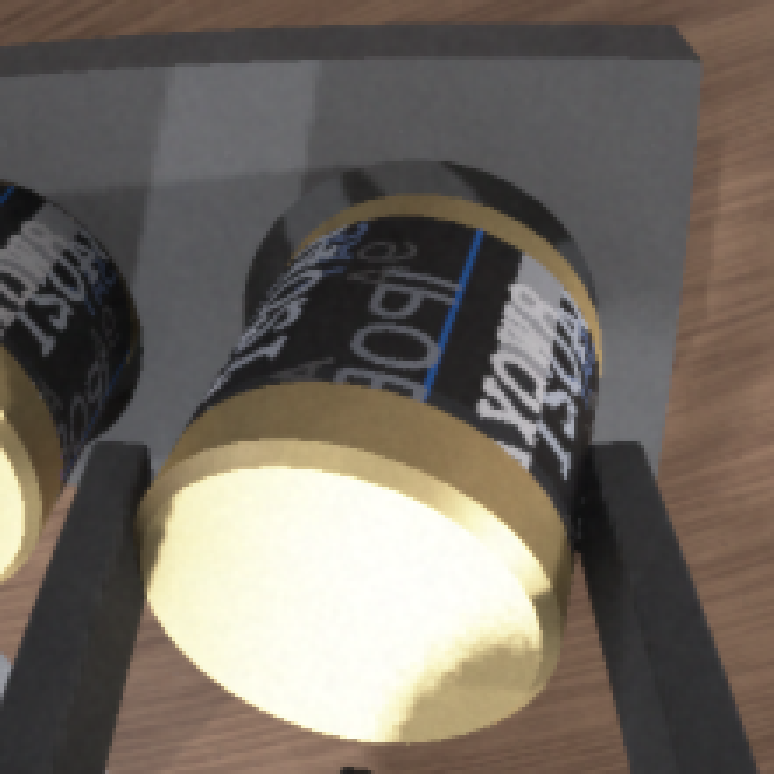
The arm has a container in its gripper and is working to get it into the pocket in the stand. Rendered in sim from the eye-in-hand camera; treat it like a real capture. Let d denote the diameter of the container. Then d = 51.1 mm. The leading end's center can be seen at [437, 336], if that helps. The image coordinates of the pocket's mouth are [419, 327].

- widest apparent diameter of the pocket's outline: 355 px
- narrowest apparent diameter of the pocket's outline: 306 px
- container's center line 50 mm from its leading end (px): [352, 573]
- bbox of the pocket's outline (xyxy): [243, 161, 597, 467]
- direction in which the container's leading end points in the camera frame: [0.25, -0.55, 0.80]
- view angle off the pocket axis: 30.5°
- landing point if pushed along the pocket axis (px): [438, 309]
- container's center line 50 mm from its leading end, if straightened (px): [424, 560]
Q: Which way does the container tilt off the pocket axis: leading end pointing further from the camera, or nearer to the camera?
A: nearer
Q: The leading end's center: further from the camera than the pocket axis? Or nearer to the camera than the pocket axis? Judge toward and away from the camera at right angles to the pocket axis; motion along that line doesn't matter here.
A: nearer
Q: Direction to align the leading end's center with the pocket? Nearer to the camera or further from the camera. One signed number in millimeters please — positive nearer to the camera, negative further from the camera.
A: -3.6
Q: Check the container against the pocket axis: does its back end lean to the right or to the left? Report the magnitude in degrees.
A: left, 9.6°
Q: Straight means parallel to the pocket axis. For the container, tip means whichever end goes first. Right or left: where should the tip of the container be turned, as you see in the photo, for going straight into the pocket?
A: left
